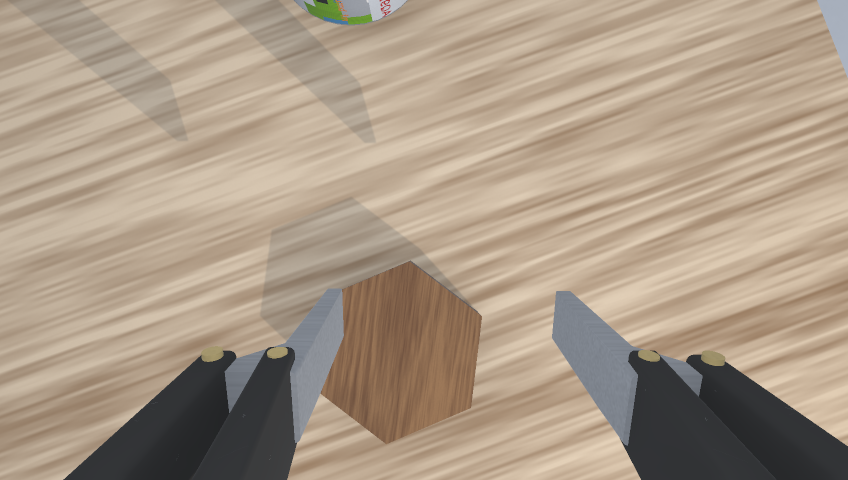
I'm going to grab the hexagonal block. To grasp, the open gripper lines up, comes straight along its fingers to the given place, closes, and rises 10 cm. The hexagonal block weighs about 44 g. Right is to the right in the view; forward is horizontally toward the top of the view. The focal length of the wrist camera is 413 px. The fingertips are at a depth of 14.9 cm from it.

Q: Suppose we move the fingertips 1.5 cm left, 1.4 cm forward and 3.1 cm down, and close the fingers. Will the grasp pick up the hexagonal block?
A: No

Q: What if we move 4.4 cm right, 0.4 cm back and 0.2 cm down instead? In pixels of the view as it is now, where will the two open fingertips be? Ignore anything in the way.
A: (466, 322) and (674, 324)
